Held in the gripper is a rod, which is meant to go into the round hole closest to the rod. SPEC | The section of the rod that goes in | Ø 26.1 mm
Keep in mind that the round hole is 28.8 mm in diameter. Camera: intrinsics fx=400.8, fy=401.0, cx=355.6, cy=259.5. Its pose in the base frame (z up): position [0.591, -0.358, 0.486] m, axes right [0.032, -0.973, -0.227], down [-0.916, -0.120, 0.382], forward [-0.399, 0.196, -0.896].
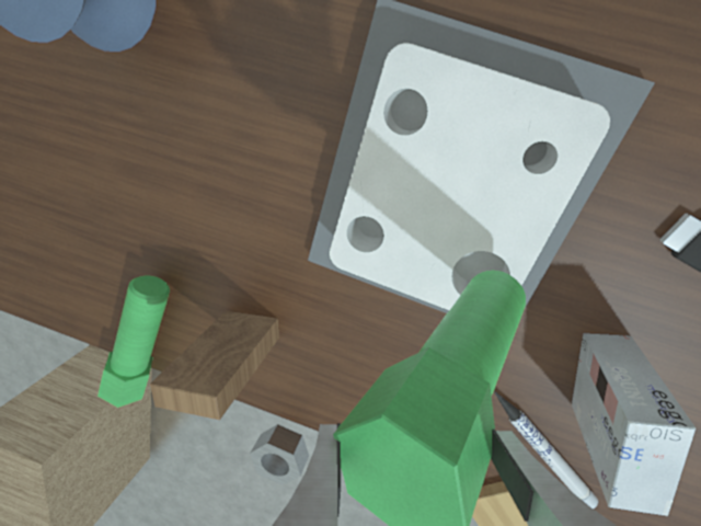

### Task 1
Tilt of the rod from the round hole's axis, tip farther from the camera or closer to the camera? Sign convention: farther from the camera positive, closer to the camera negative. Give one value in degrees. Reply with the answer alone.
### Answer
+6
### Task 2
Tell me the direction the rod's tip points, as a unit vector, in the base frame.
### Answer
[-0.01, -0.29, -0.96]
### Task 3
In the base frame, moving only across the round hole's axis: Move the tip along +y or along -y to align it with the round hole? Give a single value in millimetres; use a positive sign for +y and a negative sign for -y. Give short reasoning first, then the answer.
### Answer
Move right ≈ -5.9 mm, along [0.28, -0.96, 0.00]
Move farther from the camera ≈ -1.2 mm, along [-0.96, -0.28, 0.00]
y: -5.9 × -0.96 + -1.2 × -0.28 = 6.0 mm
=> +6.0
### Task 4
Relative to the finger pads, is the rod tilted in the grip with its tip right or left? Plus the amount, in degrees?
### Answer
right, 32 degrees
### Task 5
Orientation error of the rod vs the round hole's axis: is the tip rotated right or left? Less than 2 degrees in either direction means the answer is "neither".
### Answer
right
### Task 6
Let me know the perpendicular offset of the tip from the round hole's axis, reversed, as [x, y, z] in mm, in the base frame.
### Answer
[-0.6, 6.0, 0.0]
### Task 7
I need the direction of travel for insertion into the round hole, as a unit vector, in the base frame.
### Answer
[0.00, 0.00, -1.00]
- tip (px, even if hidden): (496, 295)
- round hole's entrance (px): (480, 277)
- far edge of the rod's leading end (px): (498, 317)
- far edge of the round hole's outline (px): (484, 302)
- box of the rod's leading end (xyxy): [472, 273, 521, 317]
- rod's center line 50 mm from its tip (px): (466, 349)
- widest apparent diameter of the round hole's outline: 59 px
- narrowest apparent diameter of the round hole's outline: 51 px
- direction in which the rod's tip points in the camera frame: [0.50, -0.32, 0.81]
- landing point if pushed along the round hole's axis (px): (493, 277)
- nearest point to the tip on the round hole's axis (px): (482, 294)
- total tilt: 17 degrees
